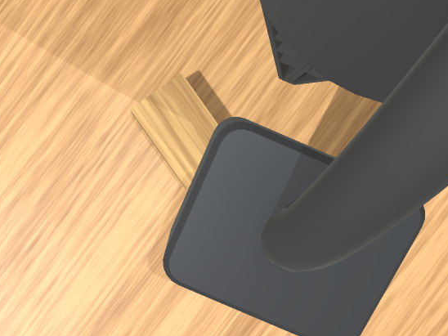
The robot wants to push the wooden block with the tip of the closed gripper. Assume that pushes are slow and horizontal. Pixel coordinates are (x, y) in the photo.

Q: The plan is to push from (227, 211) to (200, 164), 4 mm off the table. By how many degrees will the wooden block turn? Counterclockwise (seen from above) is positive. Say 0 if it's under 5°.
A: 0
